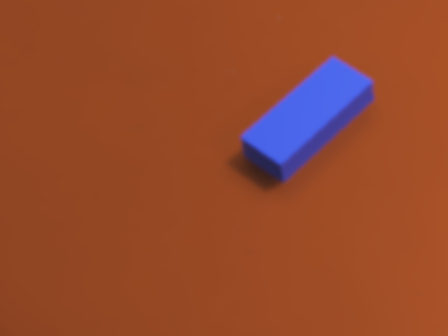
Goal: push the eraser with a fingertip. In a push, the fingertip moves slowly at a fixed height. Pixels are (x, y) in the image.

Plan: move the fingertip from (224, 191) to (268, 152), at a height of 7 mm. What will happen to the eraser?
It slides along with almost no turn.
